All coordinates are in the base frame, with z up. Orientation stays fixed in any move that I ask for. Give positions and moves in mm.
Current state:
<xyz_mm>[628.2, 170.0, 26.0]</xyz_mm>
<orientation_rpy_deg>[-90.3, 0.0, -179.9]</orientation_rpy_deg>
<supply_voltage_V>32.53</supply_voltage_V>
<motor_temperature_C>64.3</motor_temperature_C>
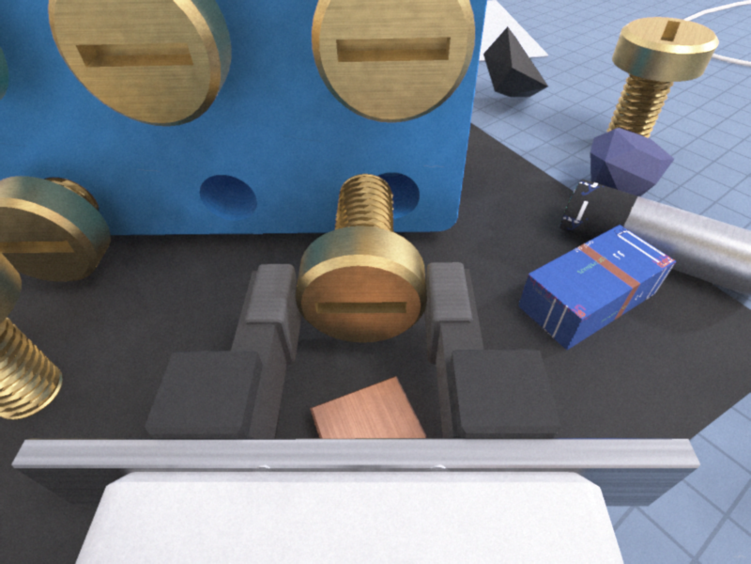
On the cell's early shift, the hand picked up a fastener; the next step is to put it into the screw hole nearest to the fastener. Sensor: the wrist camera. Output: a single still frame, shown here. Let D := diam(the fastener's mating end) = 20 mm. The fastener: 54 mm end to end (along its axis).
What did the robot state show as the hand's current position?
[628.2, 170.0, 26.0]
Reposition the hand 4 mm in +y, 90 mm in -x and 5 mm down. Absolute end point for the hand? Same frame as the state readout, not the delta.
[538.2, 174.0, 21.0]
